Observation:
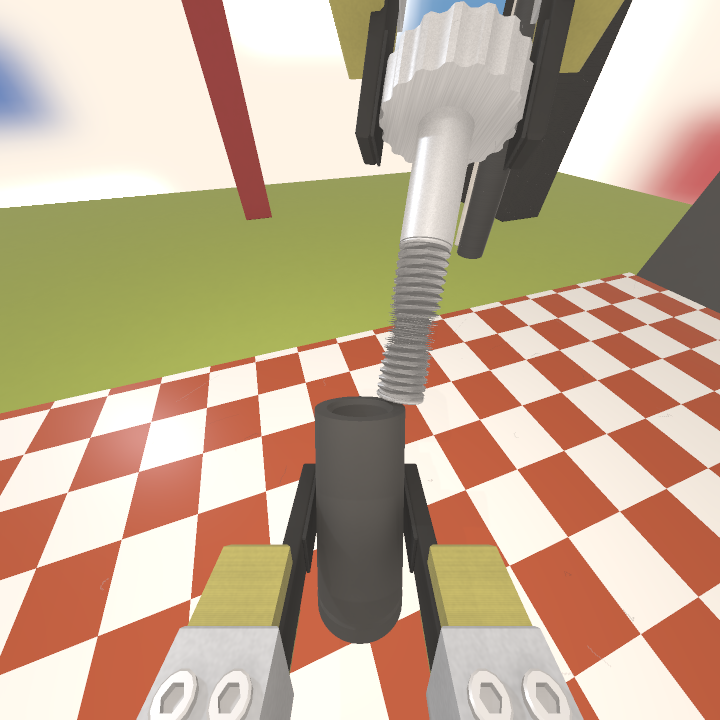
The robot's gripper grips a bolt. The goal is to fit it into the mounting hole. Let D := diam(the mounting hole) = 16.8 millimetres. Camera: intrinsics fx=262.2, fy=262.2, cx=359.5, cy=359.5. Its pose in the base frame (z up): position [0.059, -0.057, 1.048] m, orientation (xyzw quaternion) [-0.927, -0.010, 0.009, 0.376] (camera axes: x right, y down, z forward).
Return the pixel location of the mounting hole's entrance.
(360, 406)
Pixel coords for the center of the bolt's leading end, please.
(399, 397)
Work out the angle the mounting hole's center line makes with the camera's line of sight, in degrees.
74°
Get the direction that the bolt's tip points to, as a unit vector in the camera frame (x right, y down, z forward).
[-0.14, 0.98, 0.14]
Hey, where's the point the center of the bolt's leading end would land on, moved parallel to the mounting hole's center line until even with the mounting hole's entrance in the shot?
(399, 401)
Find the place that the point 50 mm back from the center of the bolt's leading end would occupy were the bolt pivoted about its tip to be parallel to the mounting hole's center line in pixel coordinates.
(401, 238)
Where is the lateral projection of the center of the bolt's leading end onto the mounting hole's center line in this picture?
(360, 402)
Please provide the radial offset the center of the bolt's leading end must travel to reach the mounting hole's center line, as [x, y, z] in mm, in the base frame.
[-12.7, -5.3, 4.4]
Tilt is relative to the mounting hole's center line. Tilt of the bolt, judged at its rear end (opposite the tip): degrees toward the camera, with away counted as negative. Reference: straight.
2°
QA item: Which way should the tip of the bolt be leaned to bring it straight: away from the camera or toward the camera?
The tip should be leaned 2° toward the camera.
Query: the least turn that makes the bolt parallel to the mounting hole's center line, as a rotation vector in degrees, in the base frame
[-2, -6, 5]
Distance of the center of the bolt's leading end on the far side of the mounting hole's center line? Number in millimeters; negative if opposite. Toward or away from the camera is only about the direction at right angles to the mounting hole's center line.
8
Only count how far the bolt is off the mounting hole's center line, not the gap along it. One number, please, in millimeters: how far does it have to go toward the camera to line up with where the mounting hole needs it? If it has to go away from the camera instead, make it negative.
+8 mm
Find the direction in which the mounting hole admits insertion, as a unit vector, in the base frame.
[0.01, -0.65, -0.76]
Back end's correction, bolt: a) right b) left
b
